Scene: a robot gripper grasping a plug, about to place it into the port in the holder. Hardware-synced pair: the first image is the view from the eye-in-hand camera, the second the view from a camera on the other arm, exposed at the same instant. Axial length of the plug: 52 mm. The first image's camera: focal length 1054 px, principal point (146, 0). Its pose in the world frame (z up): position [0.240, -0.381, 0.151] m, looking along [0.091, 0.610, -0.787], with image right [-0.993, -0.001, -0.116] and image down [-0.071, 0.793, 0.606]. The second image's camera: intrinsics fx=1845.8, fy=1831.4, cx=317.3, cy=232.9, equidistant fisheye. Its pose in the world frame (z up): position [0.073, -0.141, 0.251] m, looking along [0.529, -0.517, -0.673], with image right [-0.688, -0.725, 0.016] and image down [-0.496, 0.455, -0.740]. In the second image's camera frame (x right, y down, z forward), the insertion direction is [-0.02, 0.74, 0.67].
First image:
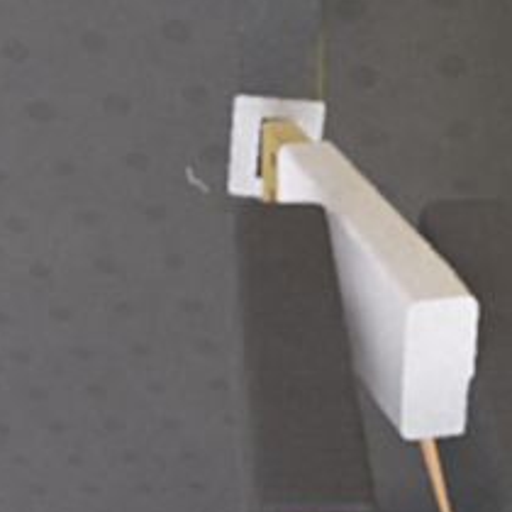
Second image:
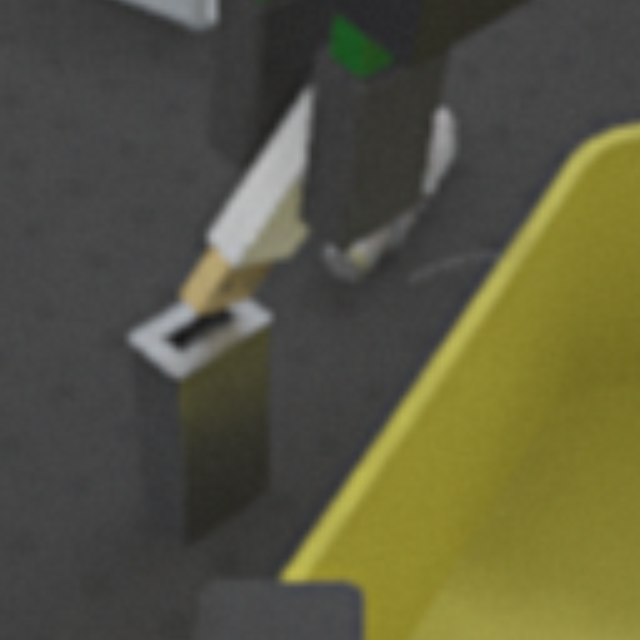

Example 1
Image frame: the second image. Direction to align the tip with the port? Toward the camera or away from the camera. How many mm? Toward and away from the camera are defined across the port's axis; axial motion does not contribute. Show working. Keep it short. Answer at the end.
The second image: tip at (212, 299), port at (200, 327)
The first image: tip at (277, 161), port at (274, 150)
Let g be the gap along the axis, d the offset away from the second image's camera, and s the offset to the right in the second image
s ≈ 2.2 mm
In the second image it looks 4.4 mm out along the axis: 0.7 g + 0.71 d = 4.4
In the first image it looks 1.5 mm out along the axis: 0.71 g - 0.48 d - 0.52 s = 1.5
Solving: g = 4.7 mm, d = 1.5 mm
Answer: Toward, 1.5 mm

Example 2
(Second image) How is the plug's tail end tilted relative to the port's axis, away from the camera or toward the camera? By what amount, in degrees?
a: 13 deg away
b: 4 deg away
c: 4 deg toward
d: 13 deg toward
b

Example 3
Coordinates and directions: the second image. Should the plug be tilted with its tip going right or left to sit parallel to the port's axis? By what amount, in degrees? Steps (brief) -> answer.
Tip at (212, 299)
20 mm back along its center line: (274, 210)
If it were straight, that would be at (209, 204)
The difference has a component of 64.8 px right
At about 6.62 px/mm, that's 64.8 / 6.62 = 9.8 mm
Its tail end leans asin(9.8 / 20) = 29° that way, so its tip points left
Answer: Right, 29 deg
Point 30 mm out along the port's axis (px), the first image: (270, 327)
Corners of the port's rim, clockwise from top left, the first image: (260, 116), (296, 119), (288, 181), (254, 178)
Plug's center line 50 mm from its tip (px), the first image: (429, 356)
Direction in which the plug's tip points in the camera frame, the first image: [-0.16, -0.22, 0.96]
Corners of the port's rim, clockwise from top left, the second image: (159, 338), (219, 300), (240, 317), (180, 355)
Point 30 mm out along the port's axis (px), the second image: (194, 185)
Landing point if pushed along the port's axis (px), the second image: (213, 320)
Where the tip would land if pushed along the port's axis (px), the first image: (277, 137)

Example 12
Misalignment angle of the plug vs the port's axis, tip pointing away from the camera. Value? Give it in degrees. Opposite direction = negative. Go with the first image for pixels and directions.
25
